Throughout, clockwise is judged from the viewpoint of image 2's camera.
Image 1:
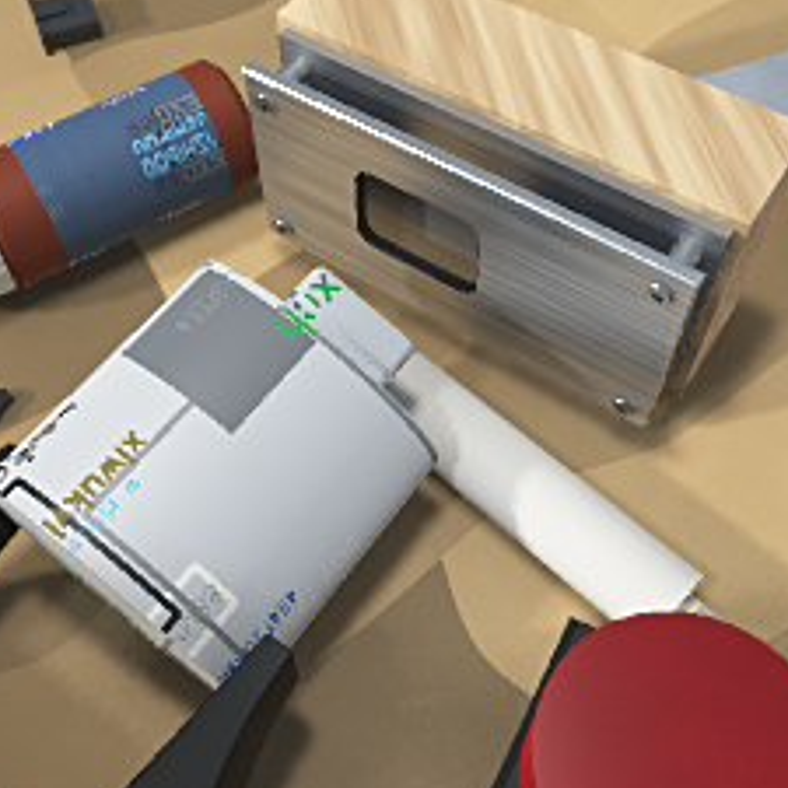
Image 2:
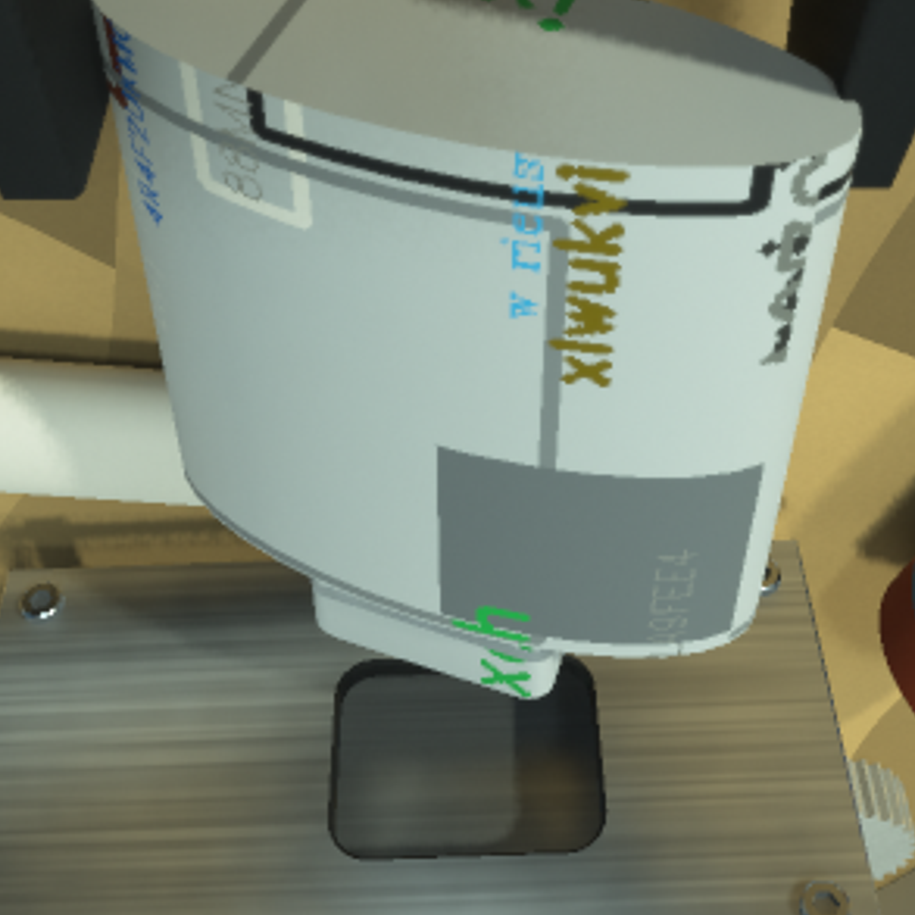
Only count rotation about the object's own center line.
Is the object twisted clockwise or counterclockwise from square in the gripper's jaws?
Clockwise

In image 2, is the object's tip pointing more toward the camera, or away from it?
Away

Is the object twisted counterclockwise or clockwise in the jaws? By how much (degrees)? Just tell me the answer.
20 degrees clockwise
